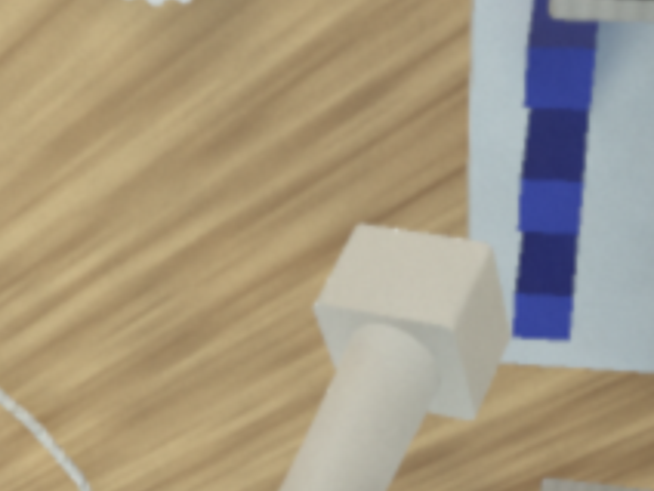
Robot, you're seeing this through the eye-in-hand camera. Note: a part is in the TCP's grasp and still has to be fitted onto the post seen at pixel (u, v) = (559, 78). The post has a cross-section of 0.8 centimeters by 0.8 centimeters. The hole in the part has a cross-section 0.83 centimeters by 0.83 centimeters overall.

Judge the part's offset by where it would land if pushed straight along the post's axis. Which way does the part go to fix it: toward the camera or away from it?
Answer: Toward the camera, 6.1 mm.
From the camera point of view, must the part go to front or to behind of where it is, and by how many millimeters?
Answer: To front, 6.1 mm
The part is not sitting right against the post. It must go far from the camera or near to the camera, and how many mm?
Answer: Near to the camera, by 6.1 mm.
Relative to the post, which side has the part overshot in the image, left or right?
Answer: Left
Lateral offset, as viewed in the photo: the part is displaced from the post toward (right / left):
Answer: Left
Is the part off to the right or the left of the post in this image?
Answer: The left
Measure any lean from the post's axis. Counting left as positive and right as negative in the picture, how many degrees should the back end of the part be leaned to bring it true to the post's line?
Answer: -14°
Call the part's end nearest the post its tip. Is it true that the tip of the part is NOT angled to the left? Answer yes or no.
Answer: yes
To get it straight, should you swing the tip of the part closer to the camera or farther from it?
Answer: farther
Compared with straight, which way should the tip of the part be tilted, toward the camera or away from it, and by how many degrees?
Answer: Away from the camera, 13°
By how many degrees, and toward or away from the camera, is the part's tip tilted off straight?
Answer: 13 degrees, toward the camera.
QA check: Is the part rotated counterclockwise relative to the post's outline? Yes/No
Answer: Yes
